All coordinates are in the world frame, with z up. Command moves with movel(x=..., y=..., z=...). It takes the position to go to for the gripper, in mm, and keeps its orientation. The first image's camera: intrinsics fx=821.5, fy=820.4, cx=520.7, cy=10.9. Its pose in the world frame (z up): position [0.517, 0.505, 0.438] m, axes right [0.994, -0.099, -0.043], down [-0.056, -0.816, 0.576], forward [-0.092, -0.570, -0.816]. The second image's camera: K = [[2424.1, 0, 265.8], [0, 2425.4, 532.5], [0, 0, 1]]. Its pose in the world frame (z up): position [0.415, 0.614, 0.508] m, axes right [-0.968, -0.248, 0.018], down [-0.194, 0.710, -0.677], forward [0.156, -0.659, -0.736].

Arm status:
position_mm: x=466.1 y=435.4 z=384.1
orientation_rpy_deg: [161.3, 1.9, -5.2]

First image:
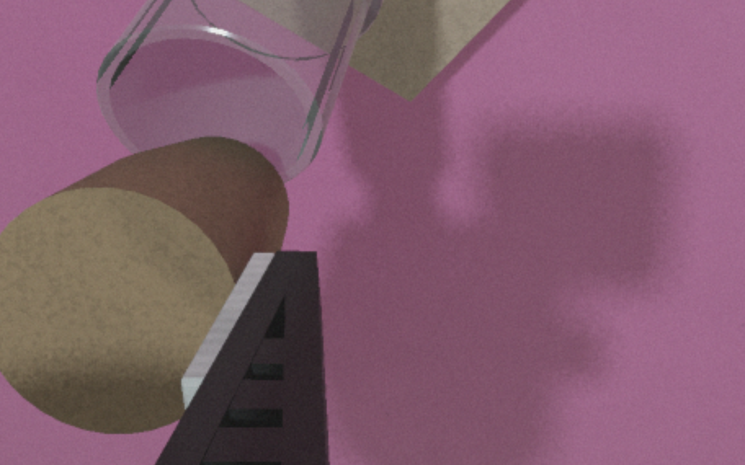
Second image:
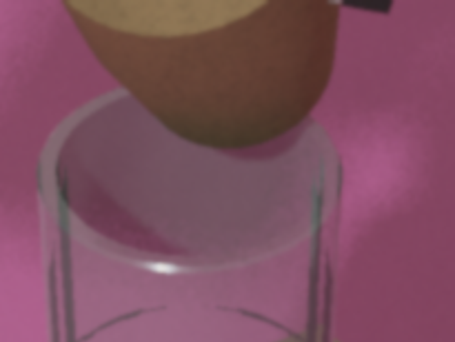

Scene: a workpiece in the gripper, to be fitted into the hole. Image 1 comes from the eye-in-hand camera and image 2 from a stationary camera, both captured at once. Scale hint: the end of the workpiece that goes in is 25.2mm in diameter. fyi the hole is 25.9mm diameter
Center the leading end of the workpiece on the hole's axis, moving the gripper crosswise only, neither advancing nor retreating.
movel(x=467.4, y=447.5, z=384.1)
